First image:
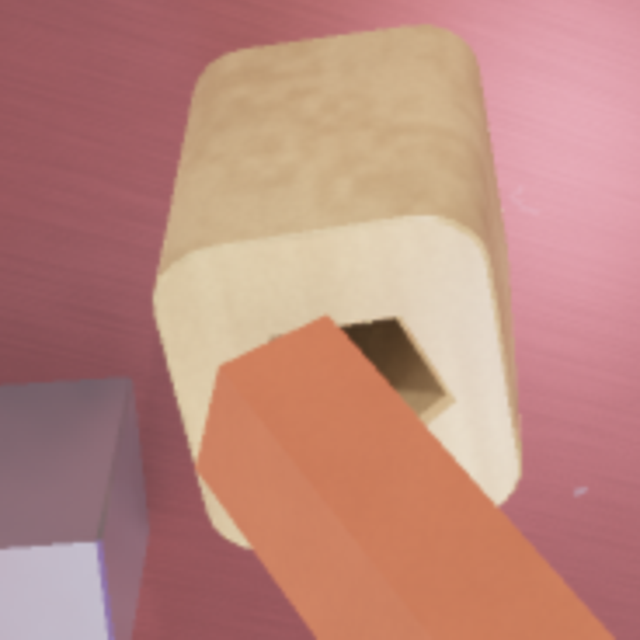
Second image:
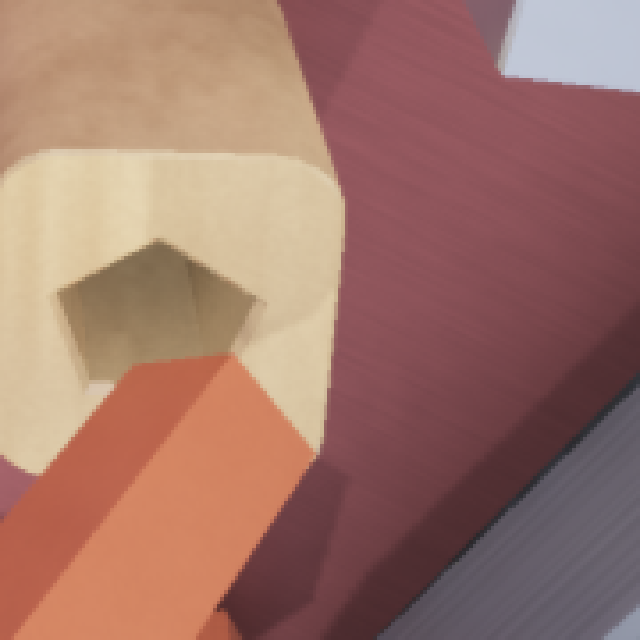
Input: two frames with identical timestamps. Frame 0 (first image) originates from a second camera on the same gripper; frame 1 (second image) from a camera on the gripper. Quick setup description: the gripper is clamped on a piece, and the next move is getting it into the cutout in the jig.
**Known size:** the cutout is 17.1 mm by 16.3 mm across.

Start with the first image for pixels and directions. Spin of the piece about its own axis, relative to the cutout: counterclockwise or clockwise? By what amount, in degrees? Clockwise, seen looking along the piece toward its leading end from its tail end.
clockwise, 5°

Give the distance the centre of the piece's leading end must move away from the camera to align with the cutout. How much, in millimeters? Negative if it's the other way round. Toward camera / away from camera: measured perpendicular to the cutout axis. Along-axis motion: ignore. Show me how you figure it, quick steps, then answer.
The first image: leading end at (280, 401), cutout at (349, 393)
The second image: leading end at (217, 431), cutout at (155, 327)
Let g be the gap along the axis, d the offset away from the first image's camera, and s the offset to the right in the first image
s ≈ -6.0 mm
In the first image it looks 0.6 mm out along the axis: 0.68 g + 0.73 d + 0.02 s = 0.6
In the second image it looks 9.1 mm out along the axis: 0.65 g - 0.71 d - 0.29 s = 9.1
Solving: g = 6.1 mm, d = -4.7 mm
=> +4.7

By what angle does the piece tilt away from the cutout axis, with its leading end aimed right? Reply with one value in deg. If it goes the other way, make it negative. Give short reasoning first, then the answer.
Leading end at (280, 401)
20 mm back along its center line: (397, 546)
If it were straight, that would be at (262, 585)
The difference has a component of 131.9 px right
At about 12.96 px/mm, that's 131.9 / 12.96 = 10.2 mm
Its tail end leans asin(10.2 / 20) = 31° that way, so its leading end points left
=> -31

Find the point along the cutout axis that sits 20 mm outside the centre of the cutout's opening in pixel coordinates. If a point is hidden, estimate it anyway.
(341, 566)

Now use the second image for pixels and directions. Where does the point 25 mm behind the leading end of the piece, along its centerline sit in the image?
(86, 608)

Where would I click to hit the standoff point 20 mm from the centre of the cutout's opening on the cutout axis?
(182, 497)

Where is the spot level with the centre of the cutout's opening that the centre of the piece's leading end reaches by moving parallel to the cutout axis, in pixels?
(207, 382)

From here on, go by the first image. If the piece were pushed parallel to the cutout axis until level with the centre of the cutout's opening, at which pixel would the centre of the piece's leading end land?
(285, 352)
